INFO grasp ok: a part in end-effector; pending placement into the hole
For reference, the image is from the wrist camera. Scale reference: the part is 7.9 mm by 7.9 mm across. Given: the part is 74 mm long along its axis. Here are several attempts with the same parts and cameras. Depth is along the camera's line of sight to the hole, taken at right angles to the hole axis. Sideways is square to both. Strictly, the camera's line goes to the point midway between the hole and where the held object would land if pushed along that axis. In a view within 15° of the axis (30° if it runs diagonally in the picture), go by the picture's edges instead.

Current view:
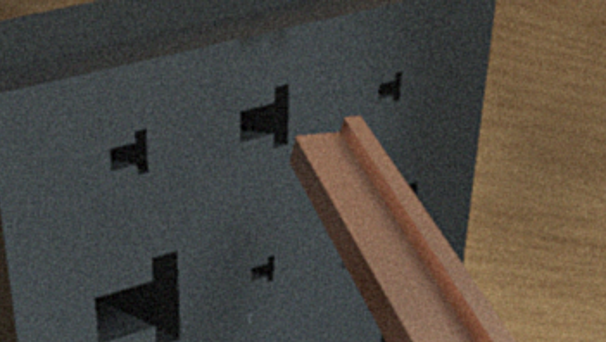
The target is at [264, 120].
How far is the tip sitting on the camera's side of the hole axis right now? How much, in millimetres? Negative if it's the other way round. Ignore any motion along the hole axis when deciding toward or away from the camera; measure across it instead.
-0.8

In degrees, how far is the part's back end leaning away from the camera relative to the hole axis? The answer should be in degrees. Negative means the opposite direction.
-16

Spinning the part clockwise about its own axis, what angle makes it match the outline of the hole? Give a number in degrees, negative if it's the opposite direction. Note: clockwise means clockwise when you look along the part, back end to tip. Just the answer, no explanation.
-1

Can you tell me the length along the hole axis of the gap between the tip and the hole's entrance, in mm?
11.4

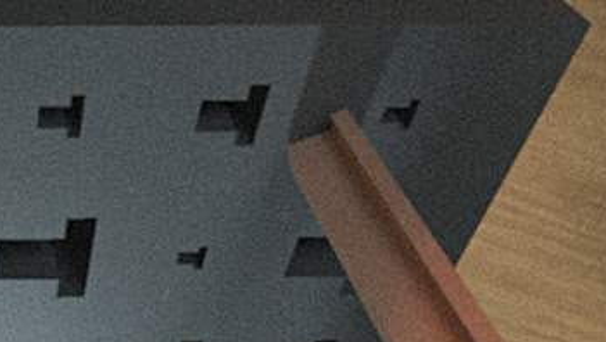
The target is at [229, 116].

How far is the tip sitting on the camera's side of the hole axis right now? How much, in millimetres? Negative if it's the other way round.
-11.1

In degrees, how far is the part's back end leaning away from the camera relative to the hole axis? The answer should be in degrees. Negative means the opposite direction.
0

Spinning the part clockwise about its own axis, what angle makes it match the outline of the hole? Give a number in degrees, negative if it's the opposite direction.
26

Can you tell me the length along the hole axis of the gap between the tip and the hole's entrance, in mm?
0.5

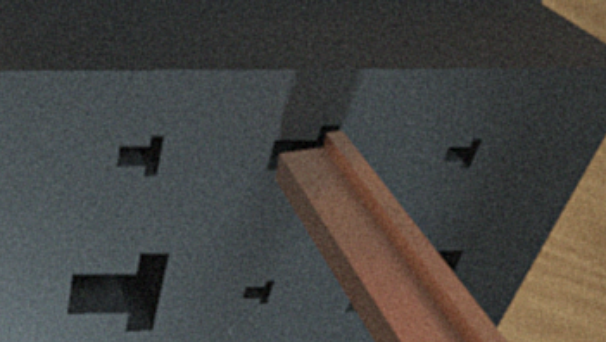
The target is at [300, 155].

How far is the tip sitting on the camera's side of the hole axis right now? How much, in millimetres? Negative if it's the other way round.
0.1

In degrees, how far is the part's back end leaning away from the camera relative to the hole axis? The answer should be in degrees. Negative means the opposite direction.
2

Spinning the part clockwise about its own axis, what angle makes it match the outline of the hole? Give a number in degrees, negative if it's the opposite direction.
8

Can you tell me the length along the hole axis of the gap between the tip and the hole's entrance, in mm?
2.0

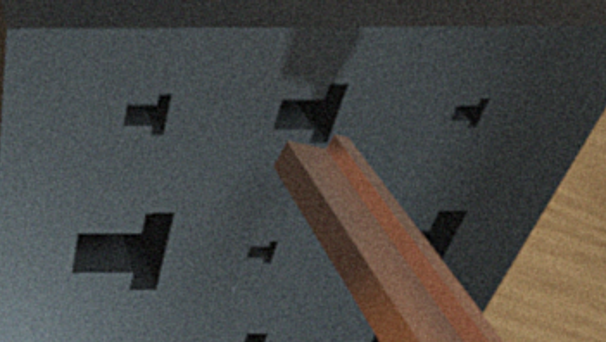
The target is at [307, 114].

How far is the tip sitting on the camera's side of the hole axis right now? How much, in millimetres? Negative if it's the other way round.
-1.4

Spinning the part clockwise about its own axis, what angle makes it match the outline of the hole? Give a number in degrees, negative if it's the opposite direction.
-12

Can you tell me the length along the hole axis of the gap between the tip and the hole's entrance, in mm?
6.1

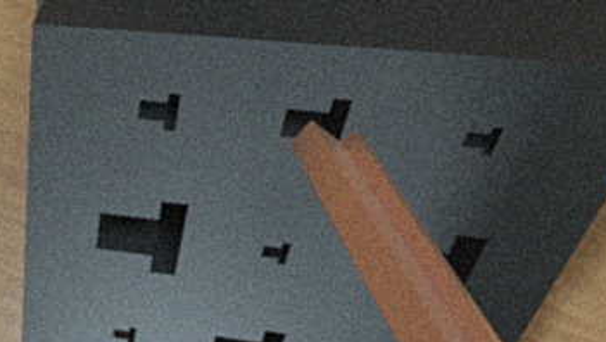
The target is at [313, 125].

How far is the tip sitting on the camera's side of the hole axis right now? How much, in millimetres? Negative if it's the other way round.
3.7

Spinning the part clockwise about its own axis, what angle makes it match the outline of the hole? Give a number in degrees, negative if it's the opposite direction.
-35

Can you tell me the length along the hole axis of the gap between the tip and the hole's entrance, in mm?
12.4

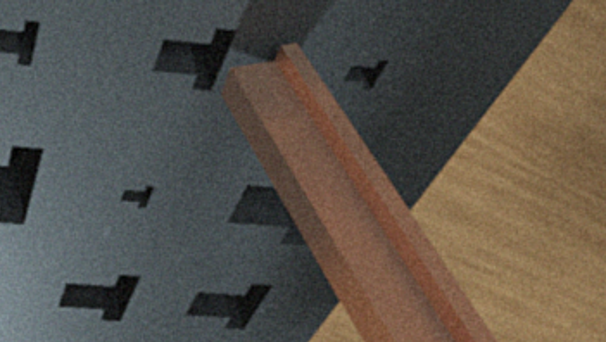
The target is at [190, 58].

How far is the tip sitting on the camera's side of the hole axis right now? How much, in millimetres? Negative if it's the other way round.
-4.4

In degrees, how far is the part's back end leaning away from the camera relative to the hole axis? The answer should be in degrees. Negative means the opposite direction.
6

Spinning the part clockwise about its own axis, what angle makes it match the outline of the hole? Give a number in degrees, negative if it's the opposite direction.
5

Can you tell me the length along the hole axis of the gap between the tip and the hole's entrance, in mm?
1.7

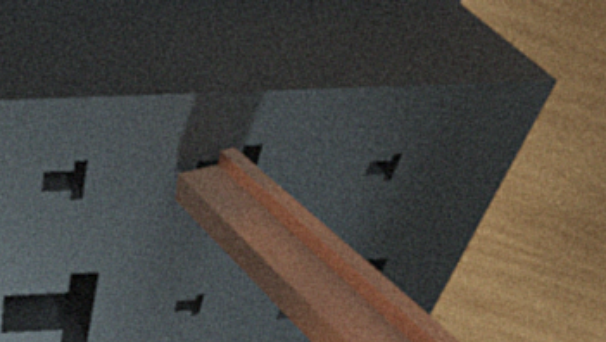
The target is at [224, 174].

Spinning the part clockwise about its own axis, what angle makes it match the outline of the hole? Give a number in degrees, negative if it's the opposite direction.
5

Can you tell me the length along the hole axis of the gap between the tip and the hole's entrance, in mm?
0.9

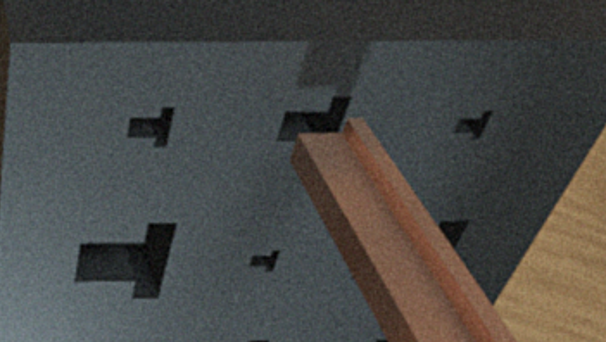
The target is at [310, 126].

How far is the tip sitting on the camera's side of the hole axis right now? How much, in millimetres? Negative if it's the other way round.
0.0

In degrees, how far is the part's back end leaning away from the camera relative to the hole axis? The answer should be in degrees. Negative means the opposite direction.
0

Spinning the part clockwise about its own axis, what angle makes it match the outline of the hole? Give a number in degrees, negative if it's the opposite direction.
0

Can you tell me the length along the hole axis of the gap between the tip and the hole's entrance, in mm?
4.8
